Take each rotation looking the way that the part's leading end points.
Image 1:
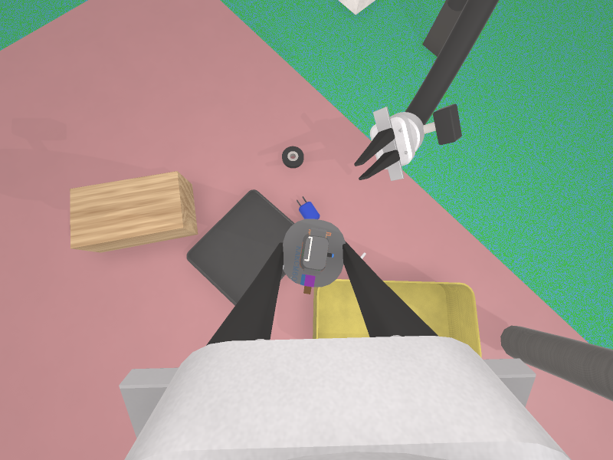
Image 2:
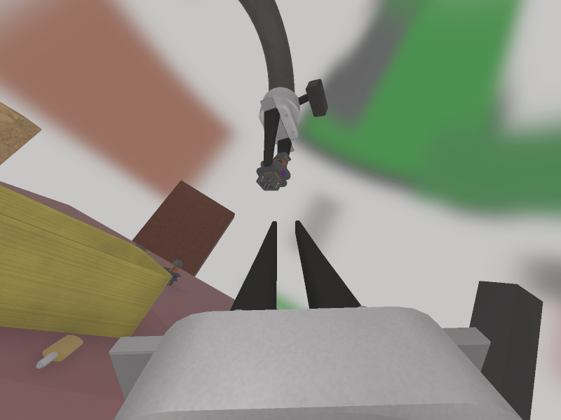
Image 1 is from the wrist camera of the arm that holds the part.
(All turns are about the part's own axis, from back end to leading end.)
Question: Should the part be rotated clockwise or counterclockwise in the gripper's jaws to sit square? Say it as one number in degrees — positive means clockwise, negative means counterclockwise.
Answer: -10
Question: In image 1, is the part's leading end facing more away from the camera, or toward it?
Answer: away
